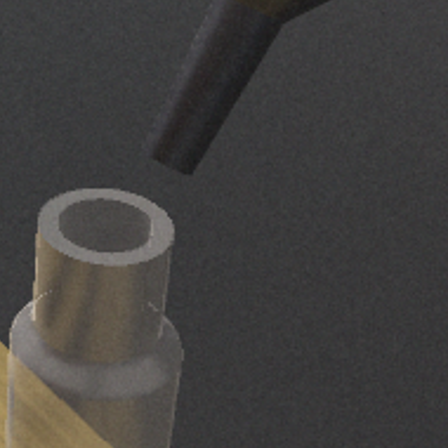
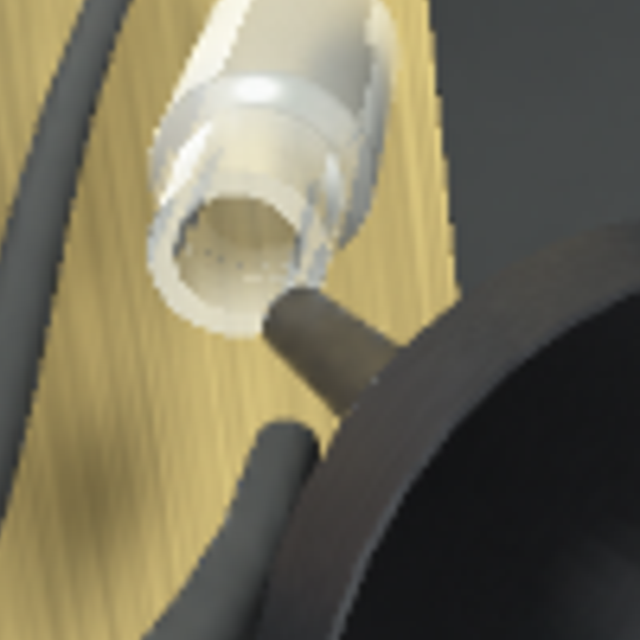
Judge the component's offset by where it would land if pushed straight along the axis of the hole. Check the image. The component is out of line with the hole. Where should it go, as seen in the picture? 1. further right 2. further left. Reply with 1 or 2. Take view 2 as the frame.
2

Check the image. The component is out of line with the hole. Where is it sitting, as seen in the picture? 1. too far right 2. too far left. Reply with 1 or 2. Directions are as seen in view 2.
1

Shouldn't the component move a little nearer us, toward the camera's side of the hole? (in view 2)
Yes

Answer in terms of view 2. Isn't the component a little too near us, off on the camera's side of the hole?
No

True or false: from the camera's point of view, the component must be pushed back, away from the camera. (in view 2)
False

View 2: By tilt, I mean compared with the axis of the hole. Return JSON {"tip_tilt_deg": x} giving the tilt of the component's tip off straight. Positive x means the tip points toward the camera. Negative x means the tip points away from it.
{"tip_tilt_deg": -11}

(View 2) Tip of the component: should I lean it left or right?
Right.

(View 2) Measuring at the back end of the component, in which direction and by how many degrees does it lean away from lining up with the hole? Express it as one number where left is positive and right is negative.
-29°
